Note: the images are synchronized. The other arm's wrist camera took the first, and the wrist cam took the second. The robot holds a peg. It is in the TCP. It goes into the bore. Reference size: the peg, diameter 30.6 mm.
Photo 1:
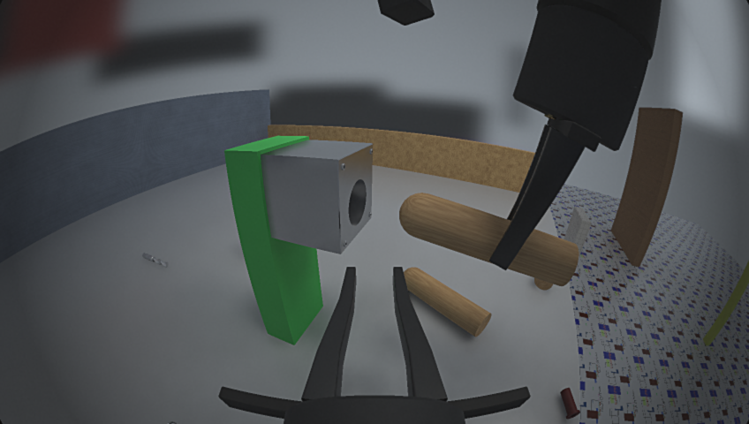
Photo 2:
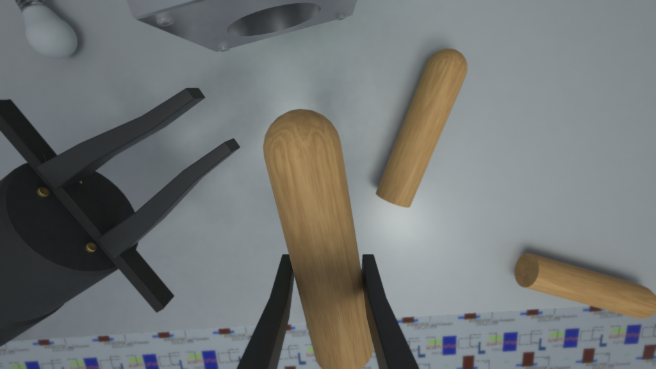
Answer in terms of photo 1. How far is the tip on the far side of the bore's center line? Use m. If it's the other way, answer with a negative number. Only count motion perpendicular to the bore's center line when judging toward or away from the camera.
-0.0015
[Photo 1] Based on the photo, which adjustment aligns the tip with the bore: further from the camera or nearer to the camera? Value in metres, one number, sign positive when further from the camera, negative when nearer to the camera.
0.0015
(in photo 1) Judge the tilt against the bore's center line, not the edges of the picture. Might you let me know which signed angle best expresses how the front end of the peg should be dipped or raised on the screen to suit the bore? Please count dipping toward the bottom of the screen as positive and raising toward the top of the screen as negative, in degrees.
+9°
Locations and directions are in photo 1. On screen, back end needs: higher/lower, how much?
Higher, 9°
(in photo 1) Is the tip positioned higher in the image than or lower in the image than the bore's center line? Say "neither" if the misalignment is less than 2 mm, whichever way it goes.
neither
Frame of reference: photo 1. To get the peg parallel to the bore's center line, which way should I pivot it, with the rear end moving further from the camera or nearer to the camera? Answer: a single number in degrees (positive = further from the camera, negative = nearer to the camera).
1
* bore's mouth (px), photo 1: (358, 202)
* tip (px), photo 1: (400, 208)
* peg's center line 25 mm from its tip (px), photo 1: (435, 220)
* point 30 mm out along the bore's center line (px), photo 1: (398, 208)
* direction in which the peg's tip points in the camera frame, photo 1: [-0.91, -0.31, 0.29]
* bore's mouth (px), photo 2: (274, 21)
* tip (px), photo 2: (294, 110)
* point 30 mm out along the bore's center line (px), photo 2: (296, 105)
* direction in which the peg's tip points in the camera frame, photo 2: [-0.17, -0.91, -0.38]
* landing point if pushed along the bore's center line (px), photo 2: (270, 21)
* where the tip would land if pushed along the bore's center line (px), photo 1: (357, 202)
